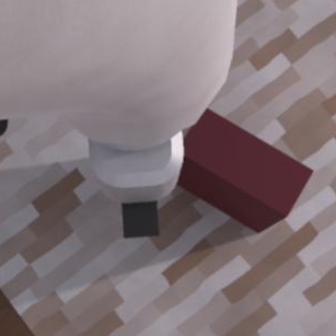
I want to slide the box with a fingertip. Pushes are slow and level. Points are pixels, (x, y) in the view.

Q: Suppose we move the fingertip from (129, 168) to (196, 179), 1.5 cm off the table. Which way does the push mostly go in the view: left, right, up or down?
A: right

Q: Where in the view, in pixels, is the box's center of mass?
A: (233, 176)

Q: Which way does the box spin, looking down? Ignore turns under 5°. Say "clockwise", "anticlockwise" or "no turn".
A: no turn
